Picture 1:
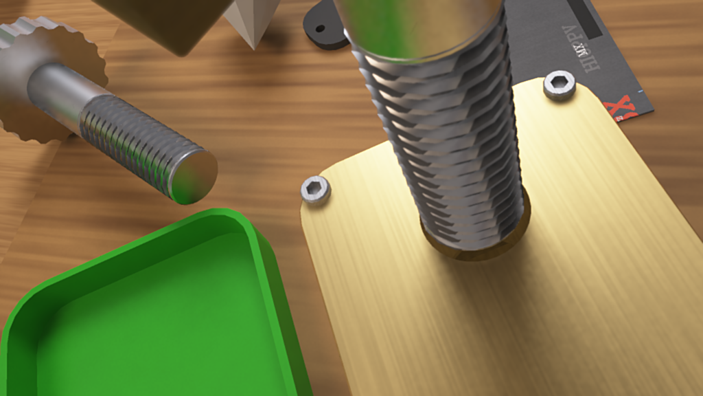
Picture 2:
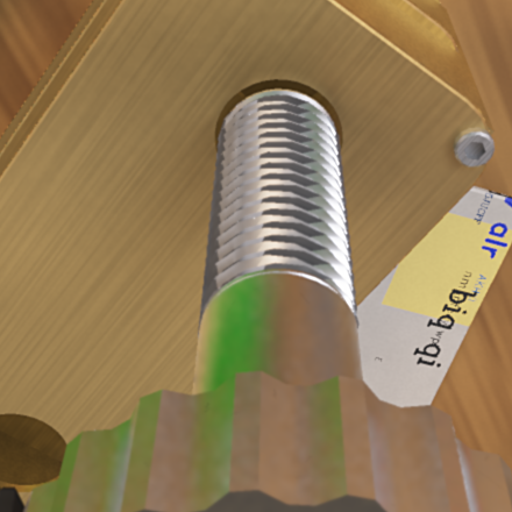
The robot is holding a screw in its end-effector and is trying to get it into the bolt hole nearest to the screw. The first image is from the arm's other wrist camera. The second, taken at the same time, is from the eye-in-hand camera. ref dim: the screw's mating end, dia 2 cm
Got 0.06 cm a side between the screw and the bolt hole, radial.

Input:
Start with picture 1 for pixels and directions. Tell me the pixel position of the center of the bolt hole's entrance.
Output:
(473, 210)
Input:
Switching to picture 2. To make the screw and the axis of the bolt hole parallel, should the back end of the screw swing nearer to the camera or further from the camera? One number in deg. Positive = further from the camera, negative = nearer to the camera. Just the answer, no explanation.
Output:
0
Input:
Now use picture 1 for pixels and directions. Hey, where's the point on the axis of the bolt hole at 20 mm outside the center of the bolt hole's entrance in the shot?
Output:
(459, 154)
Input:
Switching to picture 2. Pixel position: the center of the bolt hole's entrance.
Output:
(278, 139)
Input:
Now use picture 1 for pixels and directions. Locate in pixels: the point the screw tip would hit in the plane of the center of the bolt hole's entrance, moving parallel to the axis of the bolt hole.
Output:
(472, 209)
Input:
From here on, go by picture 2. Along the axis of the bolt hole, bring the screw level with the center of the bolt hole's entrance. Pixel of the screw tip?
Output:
(279, 137)
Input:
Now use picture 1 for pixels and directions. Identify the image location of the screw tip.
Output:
(471, 205)
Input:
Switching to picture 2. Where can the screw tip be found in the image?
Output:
(279, 141)
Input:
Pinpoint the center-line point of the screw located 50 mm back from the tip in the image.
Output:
(278, 323)
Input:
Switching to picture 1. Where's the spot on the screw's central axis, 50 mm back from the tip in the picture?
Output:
(424, 14)
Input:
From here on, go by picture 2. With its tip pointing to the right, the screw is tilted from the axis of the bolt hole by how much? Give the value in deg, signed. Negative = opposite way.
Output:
0
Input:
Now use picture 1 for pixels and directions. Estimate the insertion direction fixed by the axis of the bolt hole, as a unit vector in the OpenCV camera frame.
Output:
[0.28, 0.48, 0.83]
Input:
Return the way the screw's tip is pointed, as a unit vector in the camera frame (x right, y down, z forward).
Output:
[0.28, 0.48, 0.83]
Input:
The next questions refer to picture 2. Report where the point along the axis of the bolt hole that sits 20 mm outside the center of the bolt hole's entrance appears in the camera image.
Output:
(278, 198)
